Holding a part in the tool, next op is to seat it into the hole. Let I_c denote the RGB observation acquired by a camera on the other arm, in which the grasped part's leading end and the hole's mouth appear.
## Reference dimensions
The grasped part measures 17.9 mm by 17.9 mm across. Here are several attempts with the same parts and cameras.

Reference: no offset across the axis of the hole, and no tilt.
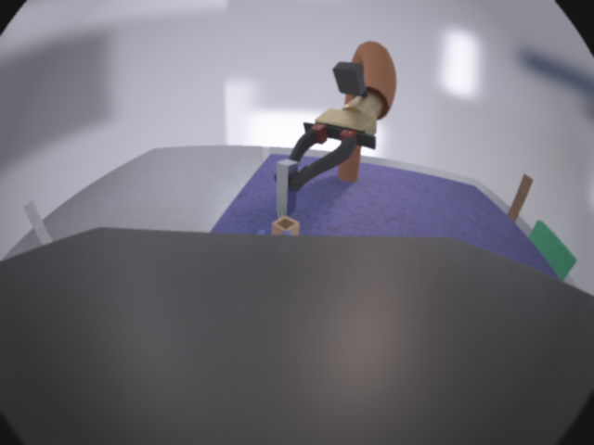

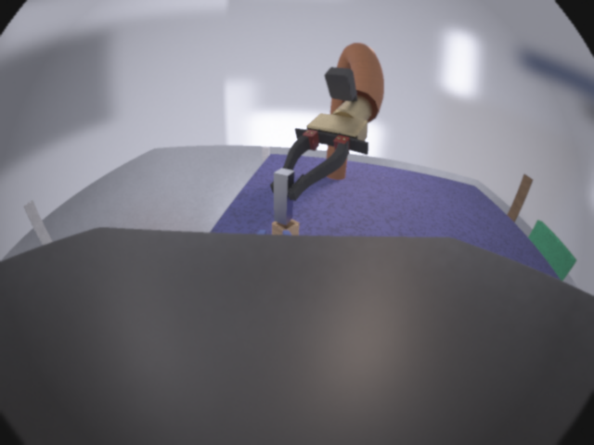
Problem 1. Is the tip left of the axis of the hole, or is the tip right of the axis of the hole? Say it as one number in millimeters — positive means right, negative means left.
-3.2
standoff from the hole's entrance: 7.6 mm

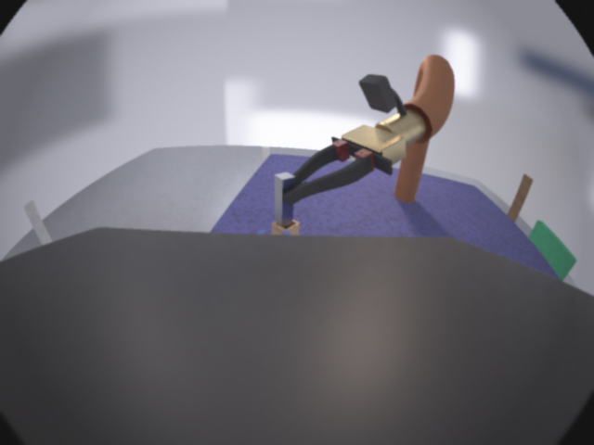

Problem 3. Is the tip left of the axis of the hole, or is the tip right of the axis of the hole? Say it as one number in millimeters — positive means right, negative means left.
-2.7
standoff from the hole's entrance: 0.2 mm

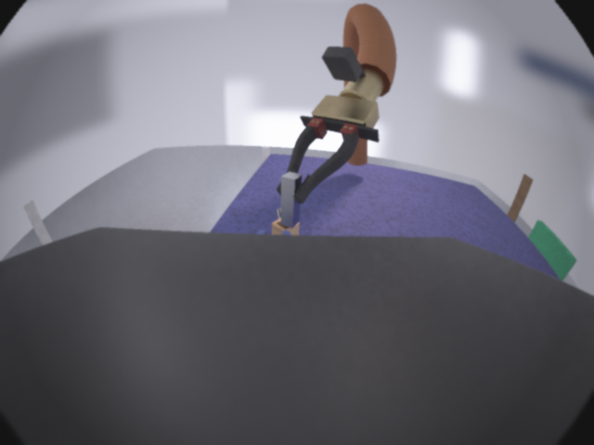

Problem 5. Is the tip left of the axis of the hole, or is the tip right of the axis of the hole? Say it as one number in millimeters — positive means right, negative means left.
5.7
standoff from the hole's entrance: 3.7 mm

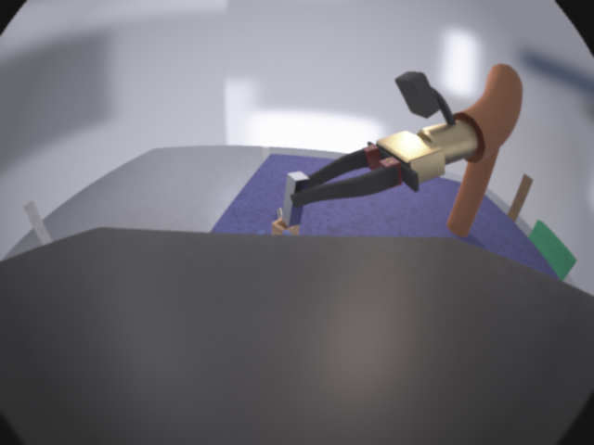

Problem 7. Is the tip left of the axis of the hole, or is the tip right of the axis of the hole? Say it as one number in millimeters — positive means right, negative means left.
6.8
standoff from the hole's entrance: 7.2 mm
